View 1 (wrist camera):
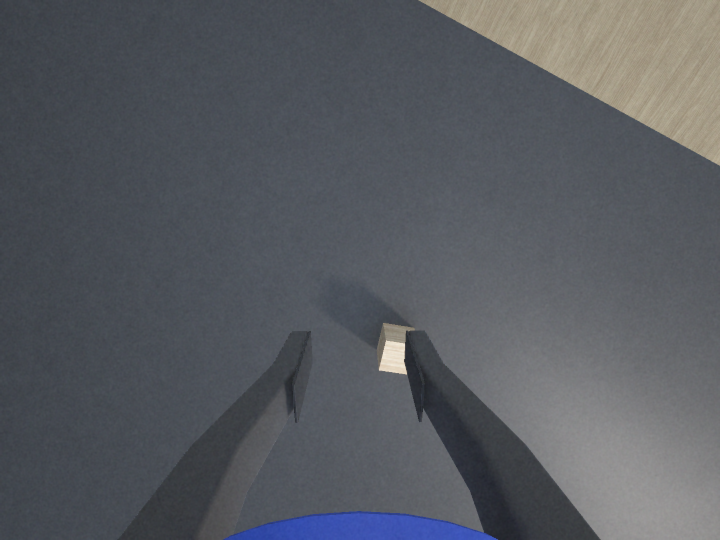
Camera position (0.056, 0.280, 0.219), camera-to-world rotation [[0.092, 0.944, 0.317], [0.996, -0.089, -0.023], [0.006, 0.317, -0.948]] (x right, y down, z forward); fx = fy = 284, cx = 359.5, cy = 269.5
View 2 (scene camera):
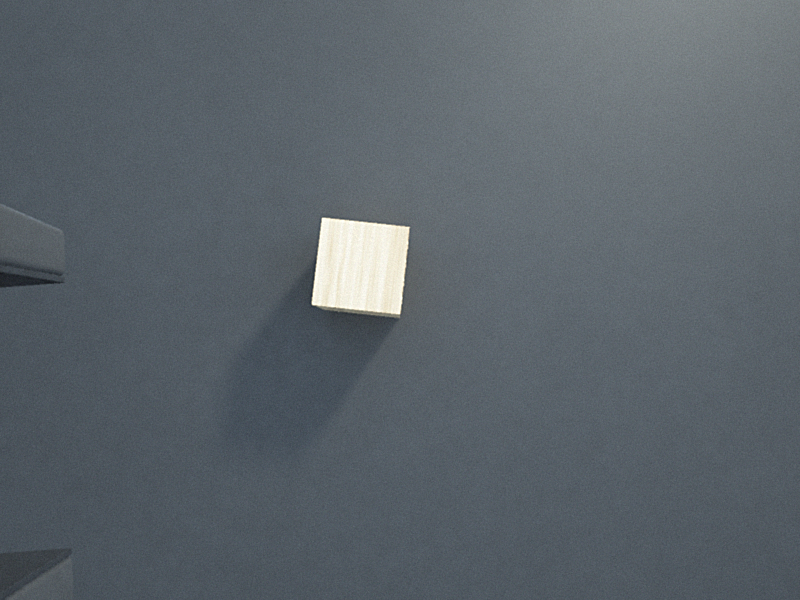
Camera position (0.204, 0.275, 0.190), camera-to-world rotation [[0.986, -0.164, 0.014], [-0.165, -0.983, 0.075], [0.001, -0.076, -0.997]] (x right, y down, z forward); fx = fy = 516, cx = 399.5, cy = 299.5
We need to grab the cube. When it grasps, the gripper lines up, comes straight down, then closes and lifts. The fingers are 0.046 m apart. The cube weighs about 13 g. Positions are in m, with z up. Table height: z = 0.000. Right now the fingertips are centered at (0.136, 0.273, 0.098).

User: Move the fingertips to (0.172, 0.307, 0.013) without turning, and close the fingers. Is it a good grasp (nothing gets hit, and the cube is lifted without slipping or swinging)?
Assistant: No

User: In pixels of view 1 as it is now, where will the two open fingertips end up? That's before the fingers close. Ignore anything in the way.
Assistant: (375, 320) and (431, 320)

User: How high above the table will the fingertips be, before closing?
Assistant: 0.013 m
